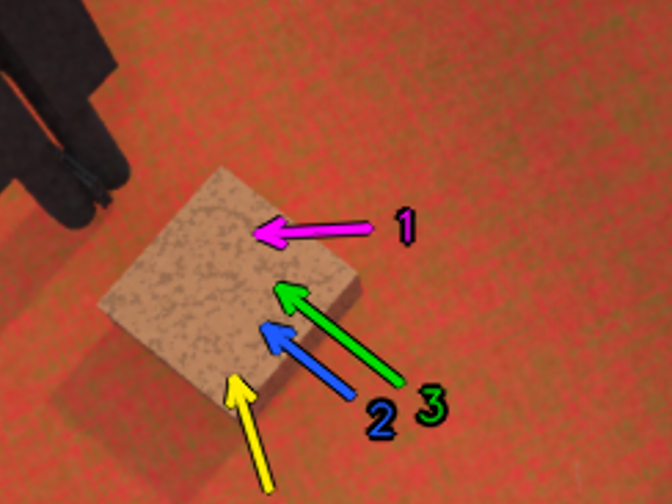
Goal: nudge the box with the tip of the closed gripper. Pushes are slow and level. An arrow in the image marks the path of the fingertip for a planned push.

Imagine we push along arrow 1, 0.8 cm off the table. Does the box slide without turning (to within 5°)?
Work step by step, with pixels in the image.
The push goes from [368, 228] to [259, 234].
In the image, it goes mostly left.
The center of mass is at [233, 298].
The push's line passes above the center of mass.
Pushing left, above the center of mass, turns it counterclockwise.
Answer: No.
